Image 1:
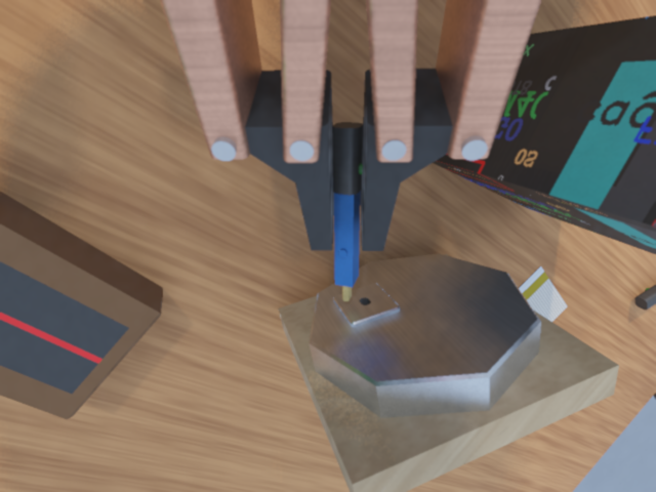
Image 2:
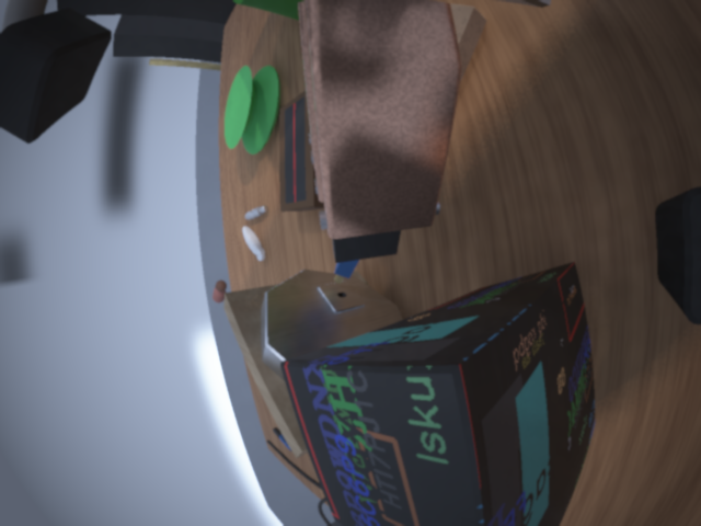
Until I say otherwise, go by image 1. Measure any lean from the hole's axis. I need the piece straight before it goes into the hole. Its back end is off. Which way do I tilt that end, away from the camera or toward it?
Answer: Away from the camera.
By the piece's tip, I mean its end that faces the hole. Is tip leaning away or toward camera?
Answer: away
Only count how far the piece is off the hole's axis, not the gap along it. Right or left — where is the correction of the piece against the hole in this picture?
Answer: Right
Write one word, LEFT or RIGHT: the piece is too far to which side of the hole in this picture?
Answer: LEFT
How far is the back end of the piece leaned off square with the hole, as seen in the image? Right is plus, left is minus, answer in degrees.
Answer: 8.5°
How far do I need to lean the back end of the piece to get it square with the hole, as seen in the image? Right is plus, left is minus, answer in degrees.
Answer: -8.5°
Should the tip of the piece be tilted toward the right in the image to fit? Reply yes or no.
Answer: yes
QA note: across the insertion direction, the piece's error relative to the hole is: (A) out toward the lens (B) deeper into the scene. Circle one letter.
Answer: A
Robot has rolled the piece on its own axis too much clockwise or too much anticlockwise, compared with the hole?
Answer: clockwise
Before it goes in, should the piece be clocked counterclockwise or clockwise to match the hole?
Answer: counterclockwise
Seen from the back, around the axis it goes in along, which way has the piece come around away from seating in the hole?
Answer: Clockwise
